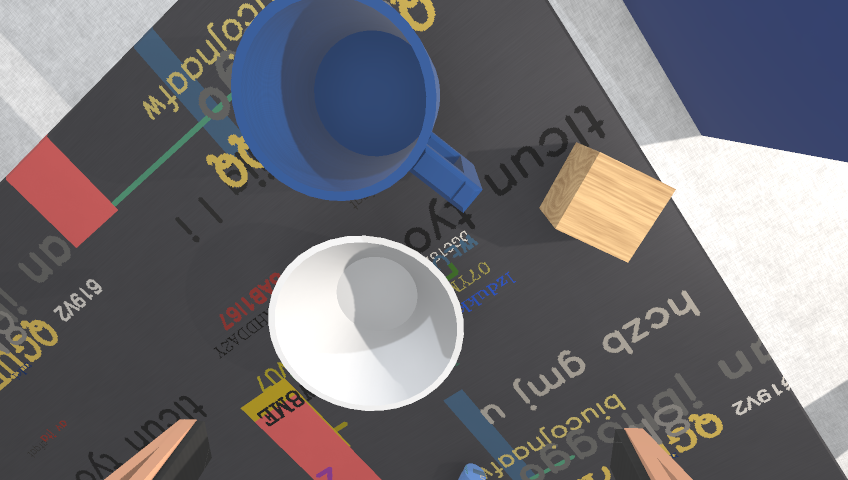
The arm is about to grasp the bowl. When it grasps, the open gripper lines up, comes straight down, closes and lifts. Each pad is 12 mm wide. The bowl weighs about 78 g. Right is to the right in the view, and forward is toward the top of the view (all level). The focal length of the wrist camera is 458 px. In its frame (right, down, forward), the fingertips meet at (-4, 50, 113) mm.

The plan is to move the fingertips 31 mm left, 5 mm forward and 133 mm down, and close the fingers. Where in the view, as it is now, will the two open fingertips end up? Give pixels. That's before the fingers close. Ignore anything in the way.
(275, 246) and (464, 246)

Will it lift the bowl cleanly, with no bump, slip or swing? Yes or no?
No

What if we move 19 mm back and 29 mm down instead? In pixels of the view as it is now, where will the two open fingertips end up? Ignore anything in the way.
(261, 421) and (572, 427)

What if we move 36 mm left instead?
(72, 433) and (463, 442)

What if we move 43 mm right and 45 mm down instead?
(396, 348) and (697, 351)

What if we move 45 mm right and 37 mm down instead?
(401, 361) and (718, 365)

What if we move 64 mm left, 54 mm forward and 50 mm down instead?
(66, 185) and (371, 183)
